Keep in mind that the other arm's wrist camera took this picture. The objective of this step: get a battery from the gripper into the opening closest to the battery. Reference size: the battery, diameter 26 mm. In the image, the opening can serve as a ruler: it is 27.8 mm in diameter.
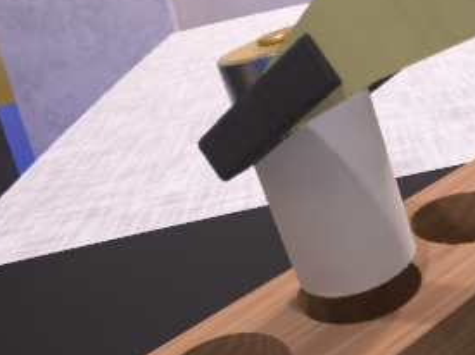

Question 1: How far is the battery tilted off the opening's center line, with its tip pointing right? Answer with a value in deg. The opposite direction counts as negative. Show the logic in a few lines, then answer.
Tip at (356, 263)
50 mm back along its center line: (281, 38)
If it were straight, that would be at (306, 32)
The difference has a component of 26.6 px left
At about 5.35 px/mm, that's 26.6 / 5.35 = 5.0 mm
Its top leans asin(5.0 / 50) = 6° that way, so its tip points right
So: +6

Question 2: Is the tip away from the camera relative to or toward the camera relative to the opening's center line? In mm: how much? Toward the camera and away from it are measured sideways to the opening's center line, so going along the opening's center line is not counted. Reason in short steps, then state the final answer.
Tip at (356, 263), opening at (358, 286)
Gap along the axis ≈ 6.2 mm
Pushed straight in, it lands at (362, 287)
Its miss has a component of 1.6 px toward the camera
Scale that way ≈ 2.39 px/mm
Offset = 1.6 / 2.39 = 0.7 mm
So: 0.7 mm toward

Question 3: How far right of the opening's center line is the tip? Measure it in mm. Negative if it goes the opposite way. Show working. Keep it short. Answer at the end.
Tip at (356, 263), opening at (358, 286)
Gap along the axis ≈ 6.2 mm
Pushed straight in, it lands at (362, 287)
Its miss has a component of 3.4 px right
Scale that way ≈ 4.6 px/mm
Offset = 3.4 / 4.6 = 0.7 mm
So: +0.7

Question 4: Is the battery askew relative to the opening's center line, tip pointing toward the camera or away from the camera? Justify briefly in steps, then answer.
Tip at (356, 263)
50 mm back along its center line: (281, 38)
If it were straight, that would be at (306, 32)
The difference has a component of 1.3 px away from the camera
At about 0.91 px/mm, that's 1.3 / 0.91 = 1.4 mm
Its top leans asin(1.4 / 50) = 2° that way, so its tip points toward the camera
So: Toward
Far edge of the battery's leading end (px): (351, 237)
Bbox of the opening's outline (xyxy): [296, 254, 421, 324]
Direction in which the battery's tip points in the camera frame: [0.26, 0.87, 0.42]
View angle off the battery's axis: 62 degrees
